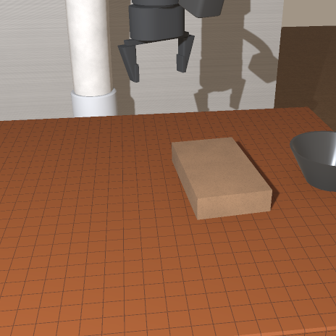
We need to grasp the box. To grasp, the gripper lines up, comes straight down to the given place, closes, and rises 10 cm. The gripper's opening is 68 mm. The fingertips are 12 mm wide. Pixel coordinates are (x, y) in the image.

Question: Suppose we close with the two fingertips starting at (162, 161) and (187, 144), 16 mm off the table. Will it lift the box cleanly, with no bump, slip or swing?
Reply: No.
